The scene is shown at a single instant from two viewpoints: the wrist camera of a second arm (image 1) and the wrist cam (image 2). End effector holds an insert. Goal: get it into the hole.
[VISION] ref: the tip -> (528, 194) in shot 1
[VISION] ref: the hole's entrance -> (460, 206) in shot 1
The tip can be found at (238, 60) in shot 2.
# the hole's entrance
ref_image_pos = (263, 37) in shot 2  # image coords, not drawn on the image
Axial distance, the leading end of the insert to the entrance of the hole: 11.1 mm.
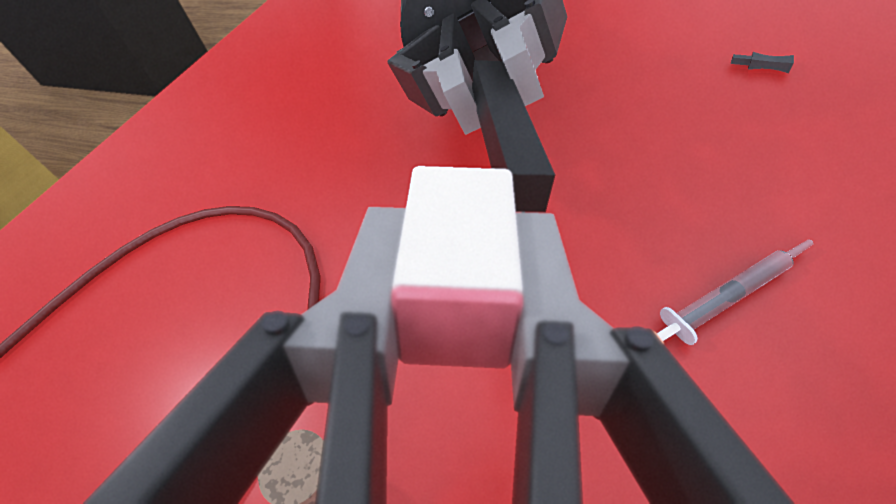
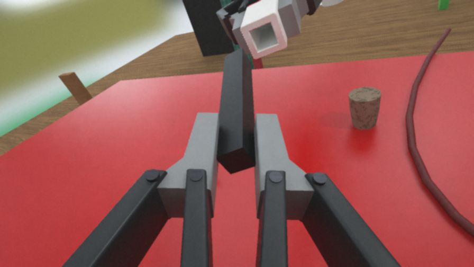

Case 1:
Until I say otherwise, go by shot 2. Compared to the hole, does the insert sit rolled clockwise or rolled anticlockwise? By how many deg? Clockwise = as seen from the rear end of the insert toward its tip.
3 degrees anticlockwise
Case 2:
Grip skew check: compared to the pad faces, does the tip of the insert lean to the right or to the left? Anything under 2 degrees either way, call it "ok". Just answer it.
ok
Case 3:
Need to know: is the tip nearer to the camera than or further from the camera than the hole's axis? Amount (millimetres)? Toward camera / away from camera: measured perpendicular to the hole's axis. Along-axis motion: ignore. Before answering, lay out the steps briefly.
Shot 2: tip at (238, 60), hole at (263, 37)
Shot 1: tip at (528, 194), hole at (460, 206)
Let g be the gap along the axis, d the offset away from shot 2's camera, and s the offset to the right in shot 2
s ≈ -14.5 mm
In shot 2 it looks 16.2 mm out along the axis: 0.39 g + 0.91 d + 0.09 s = 16.2
In shot 1 it looks 4.4 mm out along the axis: 0.63 g - 0.63 d - 0.44 s = 4.4
Solving: g = 11.3 mm, d = 14.4 mm
Final answer: 14.4 mm further
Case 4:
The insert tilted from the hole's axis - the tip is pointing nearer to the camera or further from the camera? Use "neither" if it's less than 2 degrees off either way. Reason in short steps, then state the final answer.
If it were straight, the insert would be seen about 29° from end-on
It's seen about 28° from end-on
Its rear end leans 29 - 28 = 1° nearer to the camera, so its tip points further from the camera
Final answer: neither
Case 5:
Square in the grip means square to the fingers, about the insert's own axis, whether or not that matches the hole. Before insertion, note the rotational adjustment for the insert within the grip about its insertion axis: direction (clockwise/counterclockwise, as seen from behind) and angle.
Clockwise, 30°
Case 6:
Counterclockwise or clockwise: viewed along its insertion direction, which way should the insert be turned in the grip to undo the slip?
It should be turned clockwise in the grip.
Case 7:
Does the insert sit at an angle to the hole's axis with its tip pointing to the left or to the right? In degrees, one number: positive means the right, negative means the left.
-7
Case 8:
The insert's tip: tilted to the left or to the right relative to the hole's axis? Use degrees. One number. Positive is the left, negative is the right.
7
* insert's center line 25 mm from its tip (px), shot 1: (513, 151)
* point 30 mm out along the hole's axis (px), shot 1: (463, 147)
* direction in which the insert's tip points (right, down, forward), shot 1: [0.07, 0.67, -0.74]
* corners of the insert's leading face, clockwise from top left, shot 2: (224, 56), (242, 47), (251, 63), (234, 71)
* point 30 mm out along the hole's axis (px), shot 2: (261, 58)
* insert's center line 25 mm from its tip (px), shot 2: (237, 79)
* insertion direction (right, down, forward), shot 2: [0.13, -0.70, 0.70]
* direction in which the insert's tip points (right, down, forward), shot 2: [0.01, -0.70, 0.71]
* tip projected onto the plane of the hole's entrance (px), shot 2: (240, 52)
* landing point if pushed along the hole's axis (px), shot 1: (531, 218)
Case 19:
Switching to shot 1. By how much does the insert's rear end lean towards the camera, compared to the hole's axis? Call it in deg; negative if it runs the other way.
-2
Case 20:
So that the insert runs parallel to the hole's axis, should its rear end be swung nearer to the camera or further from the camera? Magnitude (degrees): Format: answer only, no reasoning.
2 degrees nearer
